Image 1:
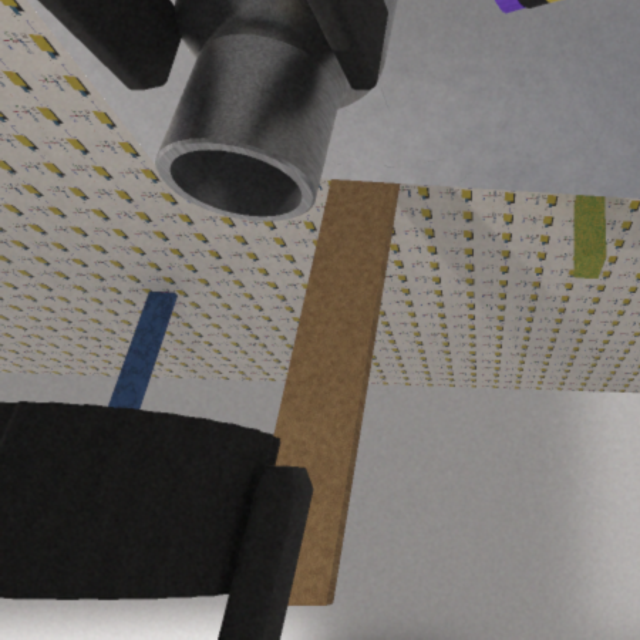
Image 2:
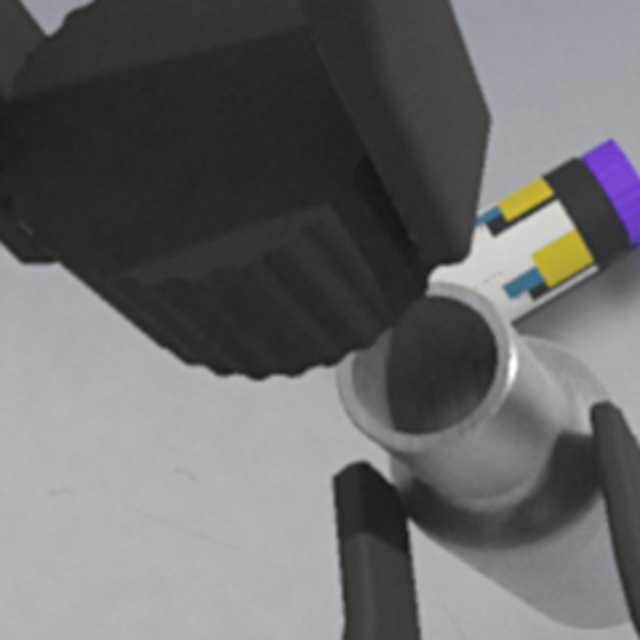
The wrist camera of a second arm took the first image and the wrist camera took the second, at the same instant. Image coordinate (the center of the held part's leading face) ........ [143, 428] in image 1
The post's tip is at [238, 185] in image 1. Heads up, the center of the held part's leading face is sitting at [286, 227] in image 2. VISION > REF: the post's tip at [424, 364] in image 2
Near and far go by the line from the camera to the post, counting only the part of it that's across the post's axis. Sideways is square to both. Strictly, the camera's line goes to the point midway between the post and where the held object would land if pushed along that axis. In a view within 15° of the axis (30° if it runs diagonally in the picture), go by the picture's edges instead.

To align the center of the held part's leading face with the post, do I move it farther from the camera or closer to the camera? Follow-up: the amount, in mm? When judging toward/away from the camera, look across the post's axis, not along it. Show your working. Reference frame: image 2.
Image 2: leading end at [286, 227], post at [424, 364]
Image 1: leading end at [143, 428], post at [238, 185]
Let g be the gap along the axis, d the offset away from image 2's camera, and s the offset to the right in image 2
s ≈ -0.3 mm
In image 2 it looks 13.3 mm out along the axis: 0.52 g + 0.86 d = 13.3
In image 1 it looks 24.2 mm out along the axis: 0.87 g + 0.22 d + 0.44 s = 24.2
Solving: g = 28.4 mm, d = -1.7 mm
=> 1.7 mm farther
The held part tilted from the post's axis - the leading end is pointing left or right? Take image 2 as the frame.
left
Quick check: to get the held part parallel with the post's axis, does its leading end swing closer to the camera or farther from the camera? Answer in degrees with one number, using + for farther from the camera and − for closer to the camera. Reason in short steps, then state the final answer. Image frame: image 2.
Leading end at [286, 227]
10 mm back along its center line: [215, 140]
If it were straight, that would be at [209, 149]
The difference has a component of 3.6 px farther from the camera
At about 13.16 px/mm, that's 3.6 / 13.16 = 0.3 mm
Its rear end leans asin(0.3 / 10) = 2° that way, so its leading end points closer to the camera
=> 2
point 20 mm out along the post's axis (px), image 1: [186, 347]
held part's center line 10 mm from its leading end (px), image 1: [103, 548]
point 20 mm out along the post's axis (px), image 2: [329, 265]
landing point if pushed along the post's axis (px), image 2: [433, 377]
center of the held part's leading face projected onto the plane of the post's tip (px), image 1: [227, 178]
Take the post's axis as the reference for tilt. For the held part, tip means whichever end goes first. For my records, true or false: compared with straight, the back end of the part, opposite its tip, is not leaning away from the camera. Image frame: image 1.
False
